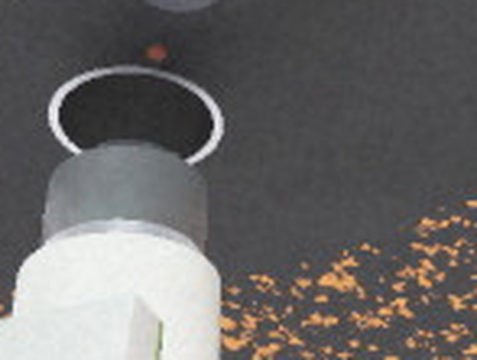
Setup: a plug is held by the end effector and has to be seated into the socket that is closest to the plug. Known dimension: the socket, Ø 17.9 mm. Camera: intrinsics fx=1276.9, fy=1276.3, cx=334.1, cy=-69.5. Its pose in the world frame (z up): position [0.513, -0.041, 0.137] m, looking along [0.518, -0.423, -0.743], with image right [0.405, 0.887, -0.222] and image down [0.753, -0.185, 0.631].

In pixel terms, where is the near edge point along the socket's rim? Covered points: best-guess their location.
[143, 73]
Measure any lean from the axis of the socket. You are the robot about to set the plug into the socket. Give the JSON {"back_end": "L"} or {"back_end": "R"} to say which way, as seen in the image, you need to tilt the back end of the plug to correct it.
{"back_end": "L"}
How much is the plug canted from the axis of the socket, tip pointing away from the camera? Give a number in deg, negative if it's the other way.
-1
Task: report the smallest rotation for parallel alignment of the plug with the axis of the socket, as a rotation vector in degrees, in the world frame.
[1, -3, 0]
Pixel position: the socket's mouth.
[136, 121]
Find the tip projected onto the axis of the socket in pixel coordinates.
[129, 171]
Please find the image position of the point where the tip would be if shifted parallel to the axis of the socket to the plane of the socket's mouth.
[136, 121]
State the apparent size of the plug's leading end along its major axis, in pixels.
109 px
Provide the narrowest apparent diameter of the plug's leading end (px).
60 px
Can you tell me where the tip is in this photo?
[130, 170]
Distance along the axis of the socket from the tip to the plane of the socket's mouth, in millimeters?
6.8 mm
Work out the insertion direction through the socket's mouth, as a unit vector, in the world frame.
[-0.15, -0.17, -0.97]
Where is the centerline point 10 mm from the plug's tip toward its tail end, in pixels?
[123, 251]
